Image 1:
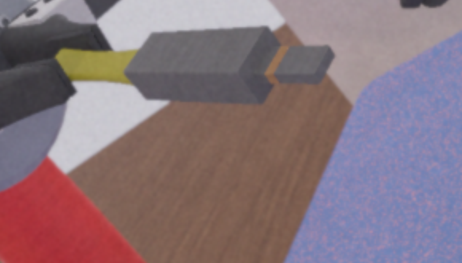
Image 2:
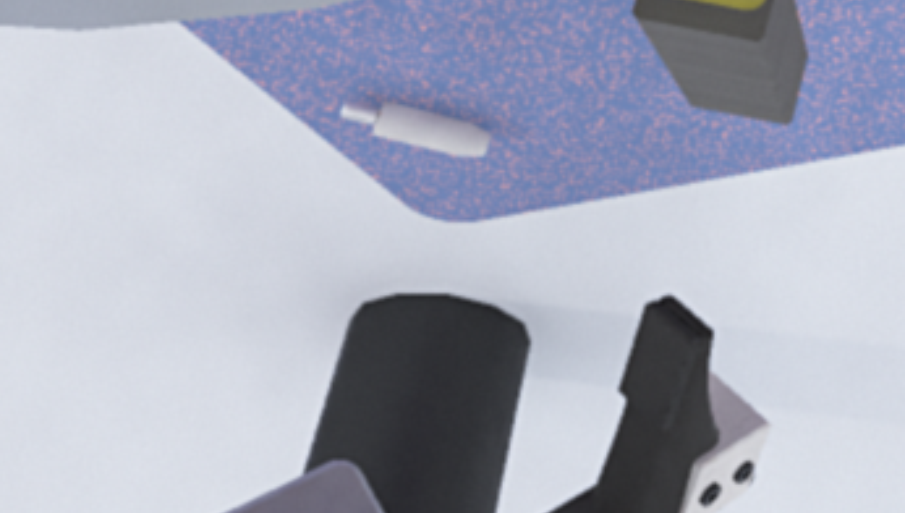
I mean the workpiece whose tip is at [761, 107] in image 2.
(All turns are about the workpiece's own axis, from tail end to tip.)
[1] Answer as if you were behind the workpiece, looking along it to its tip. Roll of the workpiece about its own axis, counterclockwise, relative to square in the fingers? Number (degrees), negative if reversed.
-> -11.5
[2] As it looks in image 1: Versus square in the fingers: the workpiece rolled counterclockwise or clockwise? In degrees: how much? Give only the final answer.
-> 11.5° counterclockwise
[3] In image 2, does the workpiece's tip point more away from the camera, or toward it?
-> away
